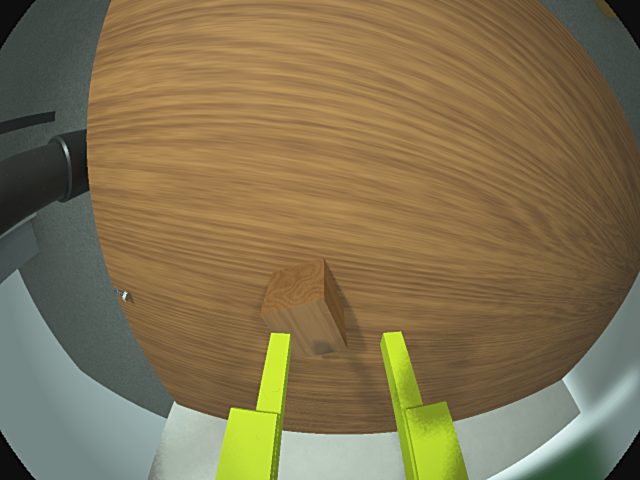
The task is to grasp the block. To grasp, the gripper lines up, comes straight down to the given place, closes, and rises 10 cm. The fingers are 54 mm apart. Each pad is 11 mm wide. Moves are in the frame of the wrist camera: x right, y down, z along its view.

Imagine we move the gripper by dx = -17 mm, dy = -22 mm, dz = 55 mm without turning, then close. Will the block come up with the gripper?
No
